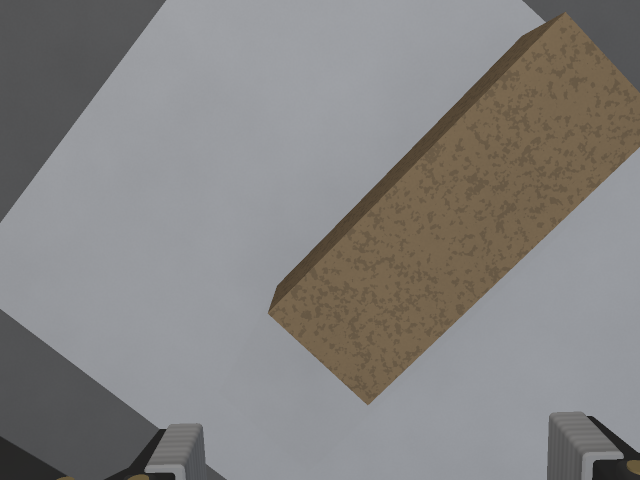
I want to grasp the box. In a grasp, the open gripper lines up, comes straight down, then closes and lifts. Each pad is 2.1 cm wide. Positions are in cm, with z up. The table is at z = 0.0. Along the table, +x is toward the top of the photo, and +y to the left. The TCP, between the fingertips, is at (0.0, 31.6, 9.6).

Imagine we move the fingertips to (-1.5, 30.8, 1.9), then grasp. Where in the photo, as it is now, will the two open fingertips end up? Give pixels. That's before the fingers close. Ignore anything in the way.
(270, 390) and (488, 384)

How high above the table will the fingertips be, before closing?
1.9 cm

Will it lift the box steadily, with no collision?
No.
